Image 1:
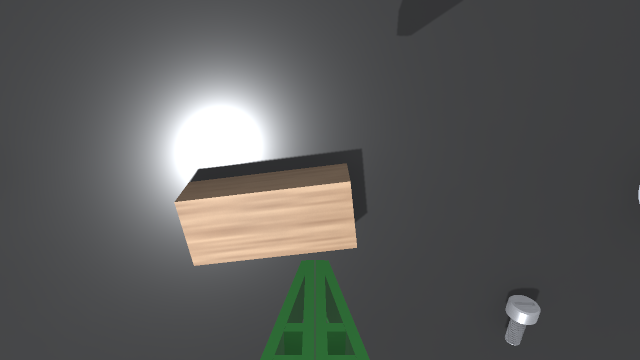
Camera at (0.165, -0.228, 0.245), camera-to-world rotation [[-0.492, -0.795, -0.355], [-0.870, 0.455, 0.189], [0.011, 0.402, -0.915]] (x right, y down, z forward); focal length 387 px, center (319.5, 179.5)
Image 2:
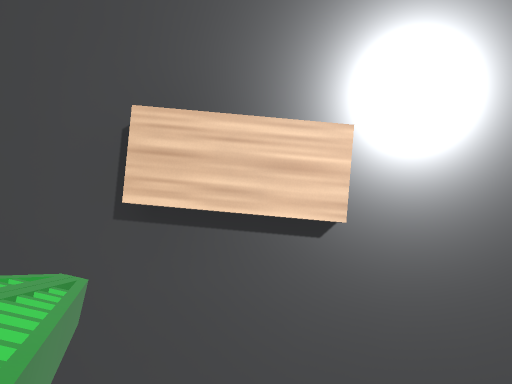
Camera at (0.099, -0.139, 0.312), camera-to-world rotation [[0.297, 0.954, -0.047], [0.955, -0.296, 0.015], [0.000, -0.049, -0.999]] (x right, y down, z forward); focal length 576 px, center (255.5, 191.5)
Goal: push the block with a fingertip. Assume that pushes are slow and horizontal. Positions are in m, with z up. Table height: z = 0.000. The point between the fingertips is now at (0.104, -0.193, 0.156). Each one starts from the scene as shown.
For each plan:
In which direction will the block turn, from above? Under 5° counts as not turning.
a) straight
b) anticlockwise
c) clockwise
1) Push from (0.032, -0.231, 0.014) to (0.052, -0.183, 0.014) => a
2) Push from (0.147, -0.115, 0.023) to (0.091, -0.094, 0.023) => b
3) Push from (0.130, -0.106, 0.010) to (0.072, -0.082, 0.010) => b
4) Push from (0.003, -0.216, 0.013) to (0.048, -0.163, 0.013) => a
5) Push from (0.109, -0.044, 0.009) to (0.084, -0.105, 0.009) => a
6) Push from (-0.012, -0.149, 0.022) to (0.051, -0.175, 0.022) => b
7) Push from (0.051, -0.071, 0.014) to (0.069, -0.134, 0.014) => c
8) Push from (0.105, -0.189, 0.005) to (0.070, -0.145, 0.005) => c
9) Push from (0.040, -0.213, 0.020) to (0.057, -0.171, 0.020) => a
